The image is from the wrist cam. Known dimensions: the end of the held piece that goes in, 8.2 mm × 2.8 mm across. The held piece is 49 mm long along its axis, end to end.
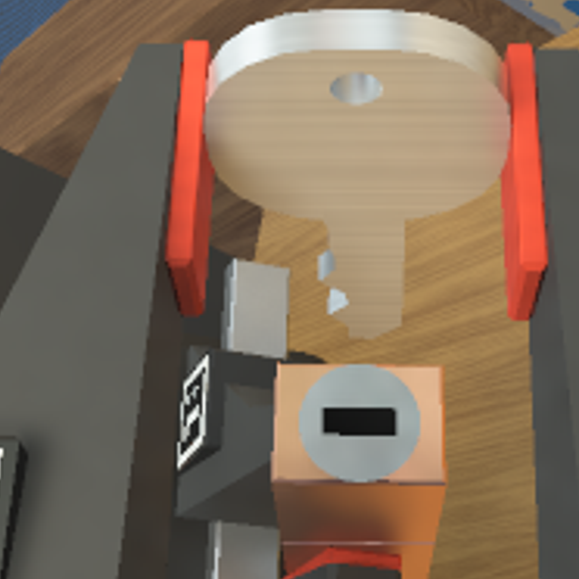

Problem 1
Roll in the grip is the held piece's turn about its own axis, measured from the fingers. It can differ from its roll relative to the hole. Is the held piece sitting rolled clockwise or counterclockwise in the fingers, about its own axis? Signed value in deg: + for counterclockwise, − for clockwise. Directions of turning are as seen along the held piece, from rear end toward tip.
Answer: 0
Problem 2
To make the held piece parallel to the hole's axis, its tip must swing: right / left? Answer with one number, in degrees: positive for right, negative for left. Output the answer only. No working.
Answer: -1
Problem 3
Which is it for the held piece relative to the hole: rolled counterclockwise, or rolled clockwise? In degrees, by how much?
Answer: 0°
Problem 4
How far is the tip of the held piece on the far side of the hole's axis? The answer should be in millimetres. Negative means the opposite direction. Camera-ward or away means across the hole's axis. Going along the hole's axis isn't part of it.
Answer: 2.6
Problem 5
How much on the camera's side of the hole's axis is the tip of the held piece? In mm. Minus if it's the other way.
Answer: -2.6
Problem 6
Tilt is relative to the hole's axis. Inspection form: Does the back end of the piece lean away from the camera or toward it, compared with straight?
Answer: The back end leans 3° away from the camera.
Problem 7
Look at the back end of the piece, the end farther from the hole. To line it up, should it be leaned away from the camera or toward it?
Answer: Toward it
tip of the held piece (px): x=361, y=326
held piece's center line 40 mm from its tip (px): x=356, y=99
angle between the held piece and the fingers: 94°
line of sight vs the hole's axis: 19°
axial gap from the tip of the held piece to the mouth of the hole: 21.9 mm
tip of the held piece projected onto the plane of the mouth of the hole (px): x=359, y=400
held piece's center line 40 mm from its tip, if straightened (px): x=365, y=124
